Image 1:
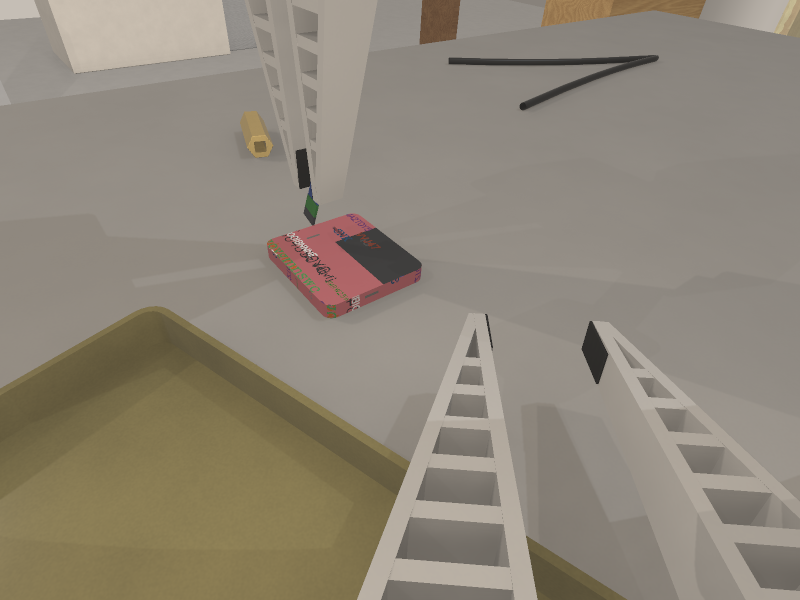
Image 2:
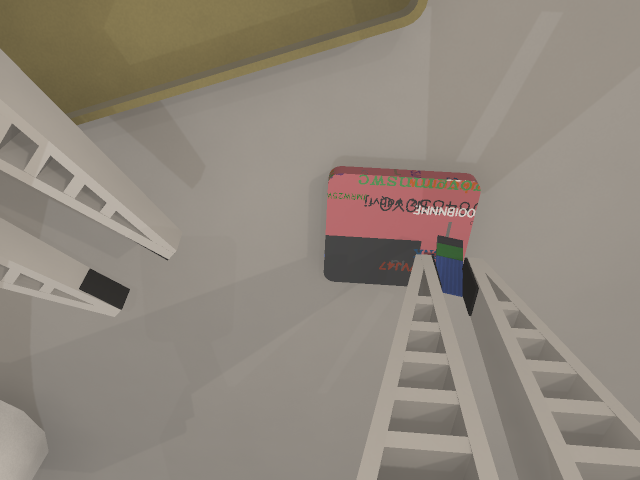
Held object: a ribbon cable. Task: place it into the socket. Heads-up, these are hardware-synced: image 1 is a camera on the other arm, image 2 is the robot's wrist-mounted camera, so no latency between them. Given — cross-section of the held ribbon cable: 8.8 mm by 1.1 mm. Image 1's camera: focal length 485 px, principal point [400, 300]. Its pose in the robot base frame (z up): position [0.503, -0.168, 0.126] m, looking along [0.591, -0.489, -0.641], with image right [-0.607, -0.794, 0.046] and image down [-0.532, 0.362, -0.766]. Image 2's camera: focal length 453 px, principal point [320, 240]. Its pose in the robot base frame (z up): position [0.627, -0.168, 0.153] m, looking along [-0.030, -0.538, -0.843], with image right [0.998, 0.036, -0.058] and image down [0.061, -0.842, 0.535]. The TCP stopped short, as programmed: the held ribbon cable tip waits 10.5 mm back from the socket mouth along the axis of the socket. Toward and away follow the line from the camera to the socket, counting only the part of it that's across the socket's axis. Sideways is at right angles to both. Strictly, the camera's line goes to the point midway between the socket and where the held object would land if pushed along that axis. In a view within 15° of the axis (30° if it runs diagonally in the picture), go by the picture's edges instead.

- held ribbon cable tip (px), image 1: [308, 219]
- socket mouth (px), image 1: [338, 231]
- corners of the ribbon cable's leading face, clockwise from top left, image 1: [303, 213], [305, 213], [314, 225], [312, 225]
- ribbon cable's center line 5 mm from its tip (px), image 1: [311, 209]
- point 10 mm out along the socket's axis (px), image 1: [337, 212]
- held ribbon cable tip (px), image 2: [450, 238]
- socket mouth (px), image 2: [436, 255]
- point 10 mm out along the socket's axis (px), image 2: [440, 270]
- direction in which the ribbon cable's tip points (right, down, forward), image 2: [0.23, -0.67, 0.70]
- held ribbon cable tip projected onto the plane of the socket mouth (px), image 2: [444, 223]
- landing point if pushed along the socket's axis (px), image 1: [310, 239]
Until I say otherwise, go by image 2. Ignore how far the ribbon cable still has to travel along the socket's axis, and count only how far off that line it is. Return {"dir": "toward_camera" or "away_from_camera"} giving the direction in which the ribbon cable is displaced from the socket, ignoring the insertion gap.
{"dir": "toward_camera"}
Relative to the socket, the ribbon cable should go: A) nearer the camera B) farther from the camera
B
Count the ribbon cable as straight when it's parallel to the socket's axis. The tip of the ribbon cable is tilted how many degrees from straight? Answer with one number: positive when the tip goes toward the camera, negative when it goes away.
+6.7°
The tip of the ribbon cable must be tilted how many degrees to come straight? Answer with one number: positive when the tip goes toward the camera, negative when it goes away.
-6.7°
